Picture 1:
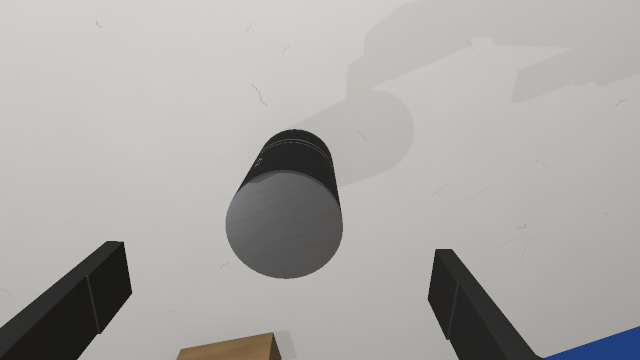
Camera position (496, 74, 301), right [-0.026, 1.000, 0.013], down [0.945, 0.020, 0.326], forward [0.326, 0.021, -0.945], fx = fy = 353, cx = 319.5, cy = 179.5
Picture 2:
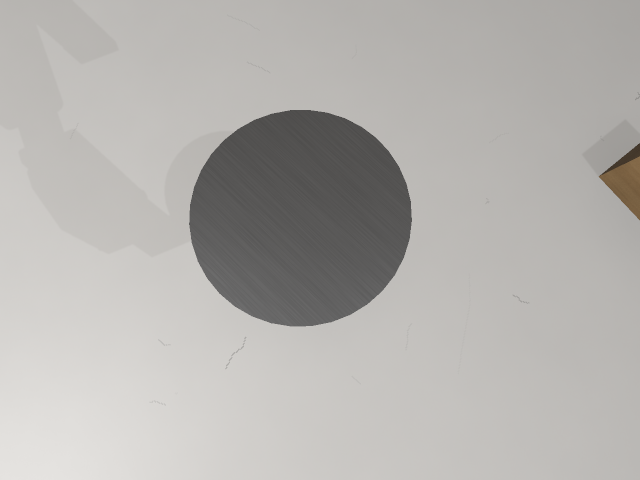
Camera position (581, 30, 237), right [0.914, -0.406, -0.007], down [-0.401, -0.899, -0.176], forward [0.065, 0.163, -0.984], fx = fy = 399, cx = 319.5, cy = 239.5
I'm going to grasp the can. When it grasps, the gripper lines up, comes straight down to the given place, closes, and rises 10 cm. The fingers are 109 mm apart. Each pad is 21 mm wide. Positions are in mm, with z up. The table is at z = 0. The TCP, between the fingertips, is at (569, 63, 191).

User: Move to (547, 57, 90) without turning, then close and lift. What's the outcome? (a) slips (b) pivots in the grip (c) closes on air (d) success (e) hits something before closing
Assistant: a
